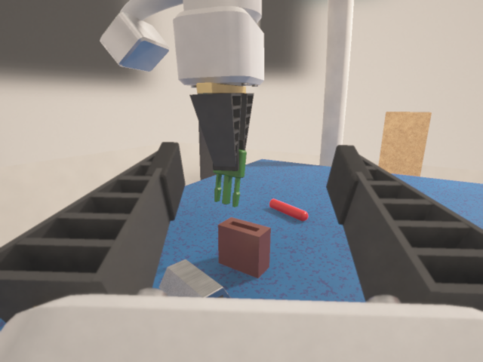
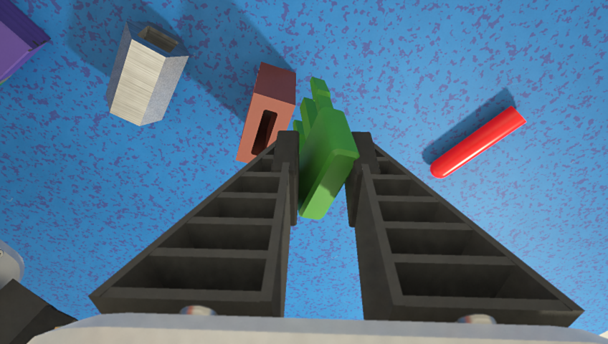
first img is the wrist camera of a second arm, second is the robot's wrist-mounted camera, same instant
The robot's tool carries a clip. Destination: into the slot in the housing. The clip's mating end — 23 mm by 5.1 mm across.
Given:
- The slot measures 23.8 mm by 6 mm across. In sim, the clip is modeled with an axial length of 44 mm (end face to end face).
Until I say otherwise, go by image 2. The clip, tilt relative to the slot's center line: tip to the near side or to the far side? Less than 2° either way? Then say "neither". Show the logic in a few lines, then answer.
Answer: Tip at (307,103)
30 mm back along its center line: (319,155)
If it were straight, that would be at (310,151)
The difference has a component of 4.3 px to the far side
At about 2.71 px/mm, that's 4.3 / 2.71 = 1.6 mm
Its rear end leans asin(1.6 / 30) = 3° that way, so its tip points to the near side
So: near side
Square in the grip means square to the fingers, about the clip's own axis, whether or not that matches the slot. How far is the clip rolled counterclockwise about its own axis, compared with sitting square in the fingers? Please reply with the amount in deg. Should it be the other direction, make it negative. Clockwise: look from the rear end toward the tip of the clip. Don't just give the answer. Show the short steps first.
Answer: Across its tip, its midline runs from (301,101) to (314,104)
Square in the fingers, that would run from (301,103) to (314,102)
So it's rolled about 20° clockwise
So: -20
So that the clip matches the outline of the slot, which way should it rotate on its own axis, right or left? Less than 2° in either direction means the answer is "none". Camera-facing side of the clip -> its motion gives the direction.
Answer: none
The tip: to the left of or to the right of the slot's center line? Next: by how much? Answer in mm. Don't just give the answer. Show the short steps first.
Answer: Tip at (307,103), slot at (263,134)
Gap along the axis ≈ 8.9 mm
Pushed straight in, it lands at (307,92)
Its miss has a component of 40.9 px right
Scale that way ≈ 2.46 px/mm
Offset = 40.9 / 2.46 = 16.6 mm
So: right, 16.6 mm
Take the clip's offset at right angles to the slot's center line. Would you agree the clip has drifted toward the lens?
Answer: Yes
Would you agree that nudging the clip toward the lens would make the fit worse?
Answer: Yes
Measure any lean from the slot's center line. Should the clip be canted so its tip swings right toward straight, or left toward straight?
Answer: Right
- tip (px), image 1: (225,203)
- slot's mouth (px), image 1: (244,226)
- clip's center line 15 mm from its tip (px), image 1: (227,185)
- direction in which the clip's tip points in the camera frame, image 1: [-0.09, 0.98, 0.18]
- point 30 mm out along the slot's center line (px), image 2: (256,180)
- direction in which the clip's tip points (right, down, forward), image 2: [-0.11, -0.68, 0.72]
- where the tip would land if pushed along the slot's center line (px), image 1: (226,214)
